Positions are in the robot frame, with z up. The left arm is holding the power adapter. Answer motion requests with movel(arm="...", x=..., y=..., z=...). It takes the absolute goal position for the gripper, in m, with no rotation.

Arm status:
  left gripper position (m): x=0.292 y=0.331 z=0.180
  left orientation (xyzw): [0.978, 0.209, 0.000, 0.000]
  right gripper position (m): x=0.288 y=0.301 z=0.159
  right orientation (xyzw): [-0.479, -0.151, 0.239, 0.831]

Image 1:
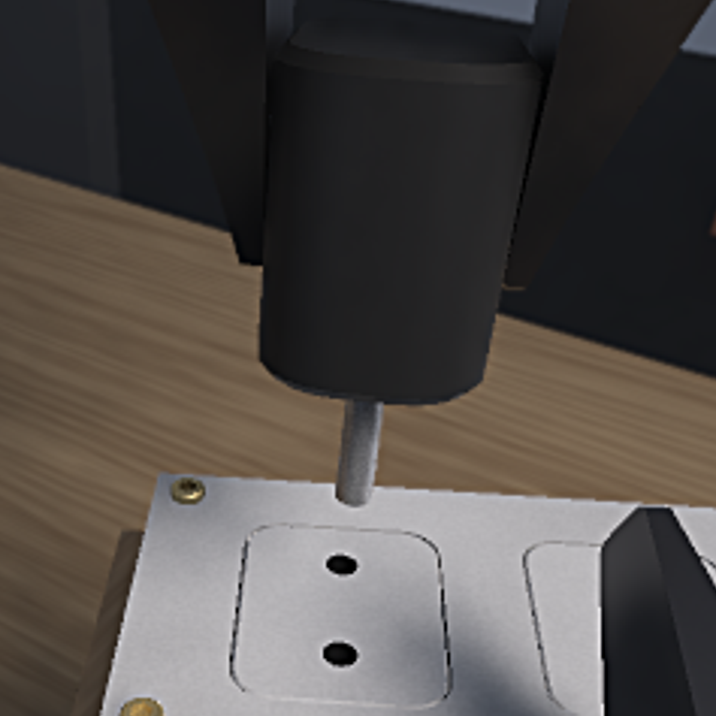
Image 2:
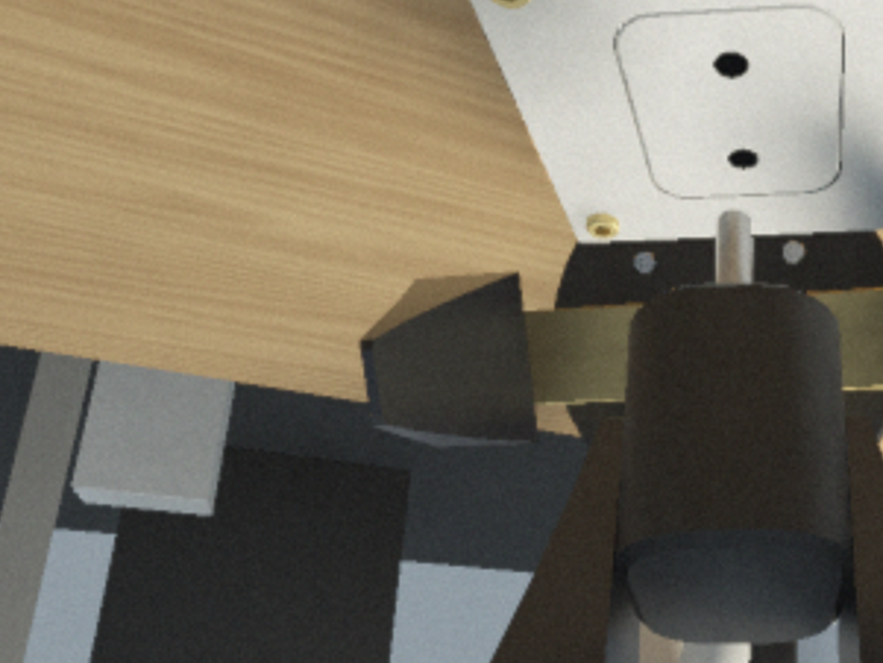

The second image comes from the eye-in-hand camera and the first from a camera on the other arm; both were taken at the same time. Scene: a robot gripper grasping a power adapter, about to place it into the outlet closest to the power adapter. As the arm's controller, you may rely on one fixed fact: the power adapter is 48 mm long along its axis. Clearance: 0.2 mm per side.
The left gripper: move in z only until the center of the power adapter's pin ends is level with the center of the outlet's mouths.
movel(arm="left", x=0.292, y=0.331, z=0.155)
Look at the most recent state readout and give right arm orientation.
[-0.479, -0.151, 0.239, 0.831]
